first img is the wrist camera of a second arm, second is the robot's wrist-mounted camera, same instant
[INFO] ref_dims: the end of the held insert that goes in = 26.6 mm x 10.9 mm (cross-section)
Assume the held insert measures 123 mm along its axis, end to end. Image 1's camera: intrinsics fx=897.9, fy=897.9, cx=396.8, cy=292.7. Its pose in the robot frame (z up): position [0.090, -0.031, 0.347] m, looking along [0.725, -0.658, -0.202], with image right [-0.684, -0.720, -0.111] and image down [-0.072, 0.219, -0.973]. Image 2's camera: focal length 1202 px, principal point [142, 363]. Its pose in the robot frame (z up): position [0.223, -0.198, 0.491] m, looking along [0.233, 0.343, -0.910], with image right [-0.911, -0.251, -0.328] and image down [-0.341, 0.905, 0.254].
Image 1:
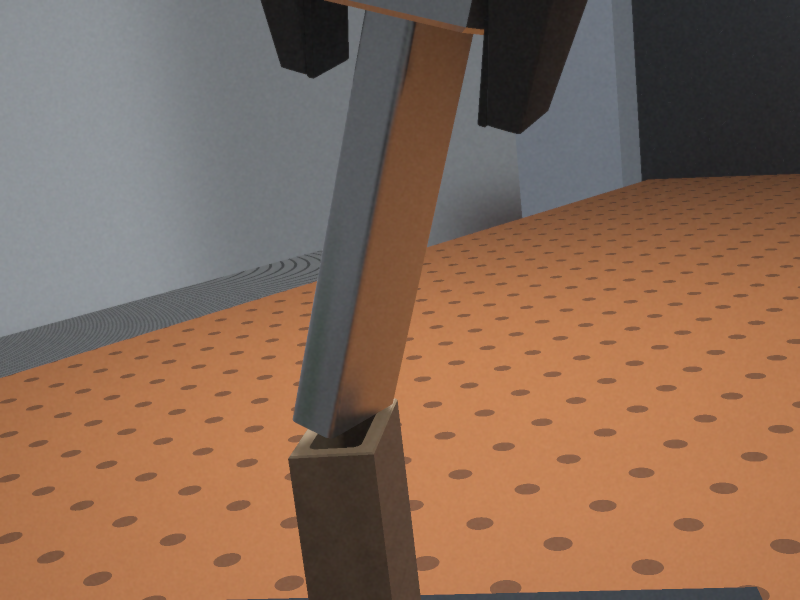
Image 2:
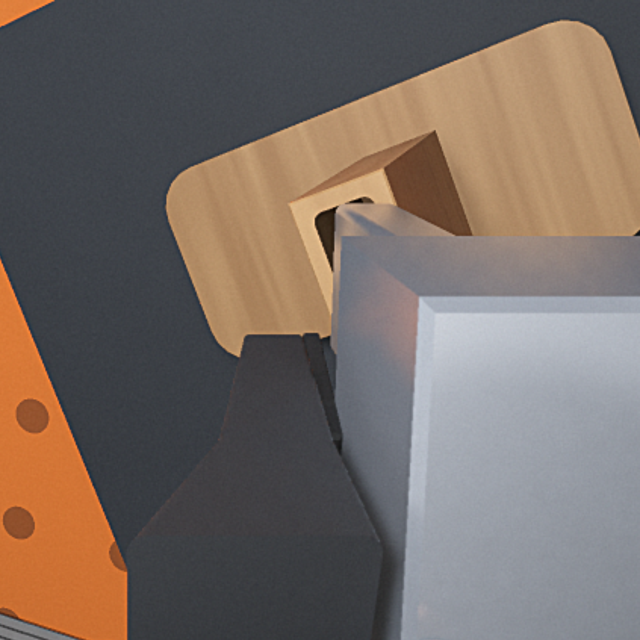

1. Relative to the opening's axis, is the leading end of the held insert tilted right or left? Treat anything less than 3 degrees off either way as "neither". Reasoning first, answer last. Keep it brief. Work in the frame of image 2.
Leading end at [364, 279]
50 mm back along its center line: [430, 339]
If it were straight, that would be at [306, 348]
The difference has a component of 121.1 px right
At about 7.39 px/mm, that's 121.1 / 7.39 = 16.4 mm
Its rear end leans asin(16.4 / 50) = 19° that way, so its leading end points left
So: left
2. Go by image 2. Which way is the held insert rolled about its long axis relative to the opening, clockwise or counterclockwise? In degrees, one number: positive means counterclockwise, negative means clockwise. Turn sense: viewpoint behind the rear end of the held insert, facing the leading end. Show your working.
Across its leading end, its midline runs from [360, 353] to [367, 203]
Matched to the opening, that would run from [389, 347] to [337, 209]
So it's rolled about 22° clockwise
So: -22
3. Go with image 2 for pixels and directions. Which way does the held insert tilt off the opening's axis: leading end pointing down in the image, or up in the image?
down
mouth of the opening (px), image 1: [346, 425]
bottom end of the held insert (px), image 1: [344, 410]
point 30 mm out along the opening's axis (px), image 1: [329, 294]
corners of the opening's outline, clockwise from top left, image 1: [334, 406], [381, 403], [360, 447], [307, 449]
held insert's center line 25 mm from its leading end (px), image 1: [365, 307]
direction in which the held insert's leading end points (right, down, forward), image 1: [-0.19, 0.92, 0.33]
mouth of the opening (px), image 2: [367, 275]
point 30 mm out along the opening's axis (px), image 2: [336, 312]
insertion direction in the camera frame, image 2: [0.33, -0.25, 0.91]
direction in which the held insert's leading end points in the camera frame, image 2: [0.00, -0.23, 0.97]
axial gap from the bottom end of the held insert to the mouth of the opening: 3.5 mm
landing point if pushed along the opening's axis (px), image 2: [367, 275]
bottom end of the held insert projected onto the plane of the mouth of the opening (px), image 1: [346, 425]
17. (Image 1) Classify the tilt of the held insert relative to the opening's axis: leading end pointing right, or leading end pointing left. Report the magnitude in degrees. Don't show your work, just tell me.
17 degrees left
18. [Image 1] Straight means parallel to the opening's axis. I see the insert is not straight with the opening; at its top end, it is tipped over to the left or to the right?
It is tipped to the right.
